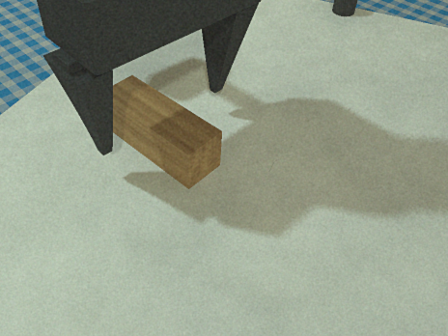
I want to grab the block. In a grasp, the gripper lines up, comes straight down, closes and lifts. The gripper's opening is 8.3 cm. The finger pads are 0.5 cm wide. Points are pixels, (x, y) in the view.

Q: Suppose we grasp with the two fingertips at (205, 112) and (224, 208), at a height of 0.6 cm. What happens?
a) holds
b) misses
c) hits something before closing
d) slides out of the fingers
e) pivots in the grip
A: d
